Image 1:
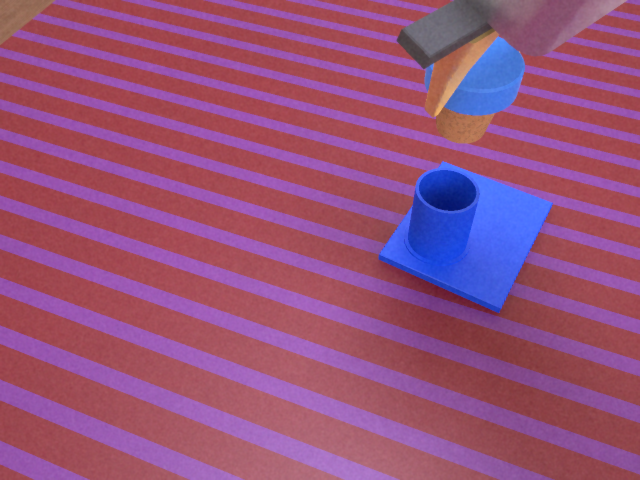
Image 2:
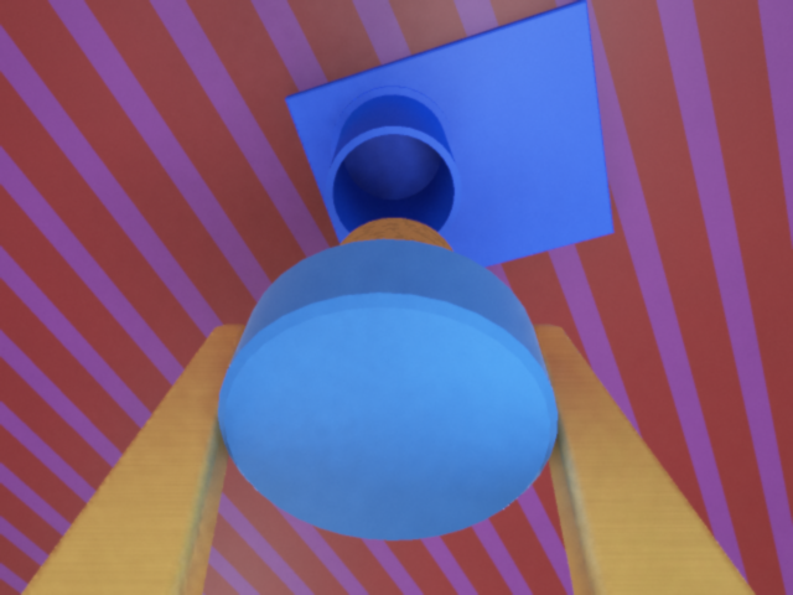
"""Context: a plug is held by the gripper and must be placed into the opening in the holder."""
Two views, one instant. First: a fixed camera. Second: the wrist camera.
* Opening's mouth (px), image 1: [447, 189]
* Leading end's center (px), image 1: [460, 126]
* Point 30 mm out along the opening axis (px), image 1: [457, 142]
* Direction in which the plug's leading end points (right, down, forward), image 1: [-0.01, 0.60, 0.80]
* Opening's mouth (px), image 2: [393, 195]
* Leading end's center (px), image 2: [394, 276]
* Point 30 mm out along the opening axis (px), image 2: [394, 252]
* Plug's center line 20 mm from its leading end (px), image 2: [390, 351]
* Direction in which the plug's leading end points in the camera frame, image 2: [0.04, -0.54, 0.84]
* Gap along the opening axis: 39.6 mm
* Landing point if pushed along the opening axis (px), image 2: [392, 195]
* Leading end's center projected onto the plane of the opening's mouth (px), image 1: [447, 189]

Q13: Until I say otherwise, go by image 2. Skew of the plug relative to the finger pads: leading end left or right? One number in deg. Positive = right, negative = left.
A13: 2

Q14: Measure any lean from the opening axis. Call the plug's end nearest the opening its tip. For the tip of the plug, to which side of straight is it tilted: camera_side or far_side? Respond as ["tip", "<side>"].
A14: ["tip", "camera_side"]

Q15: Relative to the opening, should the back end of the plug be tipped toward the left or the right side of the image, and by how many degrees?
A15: Toward the right side, 2 degrees

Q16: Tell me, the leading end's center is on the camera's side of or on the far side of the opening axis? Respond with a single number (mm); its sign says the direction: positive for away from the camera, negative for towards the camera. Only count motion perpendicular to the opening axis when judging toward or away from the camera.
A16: 0.0

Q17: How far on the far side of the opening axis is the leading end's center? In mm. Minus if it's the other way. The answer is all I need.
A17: 0.0
